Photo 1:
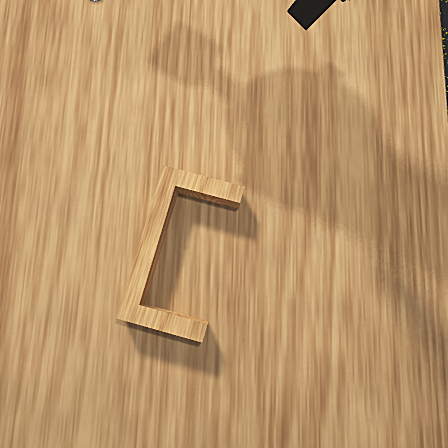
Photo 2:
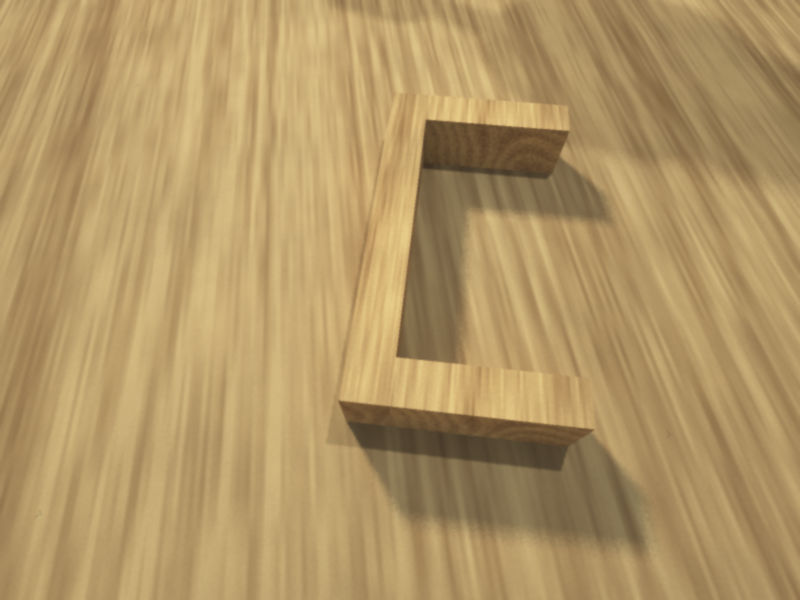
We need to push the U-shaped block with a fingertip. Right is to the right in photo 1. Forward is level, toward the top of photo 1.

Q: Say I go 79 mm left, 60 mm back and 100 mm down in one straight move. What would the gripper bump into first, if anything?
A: Nothing
